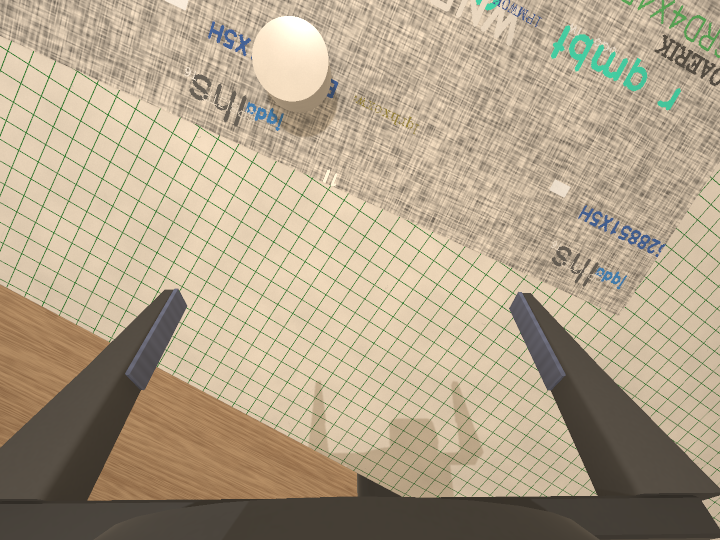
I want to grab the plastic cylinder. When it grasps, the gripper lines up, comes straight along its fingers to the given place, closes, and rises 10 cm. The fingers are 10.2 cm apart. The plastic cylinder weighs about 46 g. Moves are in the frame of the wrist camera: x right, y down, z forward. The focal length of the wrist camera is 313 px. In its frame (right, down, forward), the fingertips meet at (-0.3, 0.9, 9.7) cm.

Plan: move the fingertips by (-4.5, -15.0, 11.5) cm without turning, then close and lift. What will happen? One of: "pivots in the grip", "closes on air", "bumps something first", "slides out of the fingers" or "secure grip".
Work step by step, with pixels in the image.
Open fingertips: (213, 59) and (364, 64)
Their height above the table: 1.6 cm
Way in: clear.
The fingers overlap it by 1.6 cm from their tips.
Width at the pads: 4.8 cm
Once gripped, the pads press on it head-on.
Weight: about 46 g
Center of mass: (294, 68)
The pads can hold that.
Answer: secure grip

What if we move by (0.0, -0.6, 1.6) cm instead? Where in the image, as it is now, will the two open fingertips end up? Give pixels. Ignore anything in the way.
(209, 277) and (491, 280)

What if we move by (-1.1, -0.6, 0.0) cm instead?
(148, 277) and (479, 280)
